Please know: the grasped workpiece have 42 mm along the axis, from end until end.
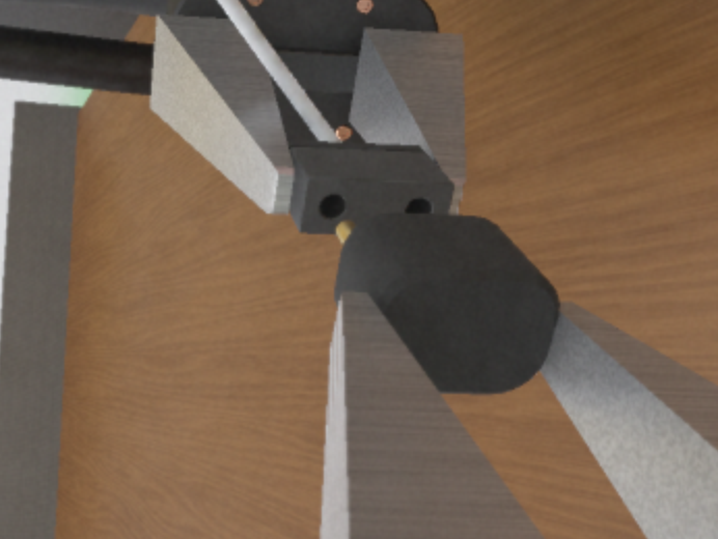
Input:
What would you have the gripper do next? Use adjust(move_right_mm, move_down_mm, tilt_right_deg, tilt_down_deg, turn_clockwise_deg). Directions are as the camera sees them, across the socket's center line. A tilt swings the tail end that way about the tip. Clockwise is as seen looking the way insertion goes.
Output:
adjust(-0.1, -0.1, 0, 0, 0)
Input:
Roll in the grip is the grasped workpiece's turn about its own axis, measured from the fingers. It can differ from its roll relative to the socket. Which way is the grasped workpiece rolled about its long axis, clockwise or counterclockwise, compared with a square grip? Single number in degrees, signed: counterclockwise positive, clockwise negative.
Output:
+1
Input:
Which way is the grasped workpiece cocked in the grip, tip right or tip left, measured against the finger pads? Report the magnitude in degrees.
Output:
0°
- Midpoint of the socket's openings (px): (376, 208)
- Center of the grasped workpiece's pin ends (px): (391, 230)
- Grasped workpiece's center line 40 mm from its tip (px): (461, 332)
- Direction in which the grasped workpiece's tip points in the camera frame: [-0.04, -0.42, 0.91]
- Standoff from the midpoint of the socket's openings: 10.6 mm
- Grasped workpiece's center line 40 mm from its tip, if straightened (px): (459, 332)
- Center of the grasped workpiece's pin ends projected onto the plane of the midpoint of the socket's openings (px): (376, 209)
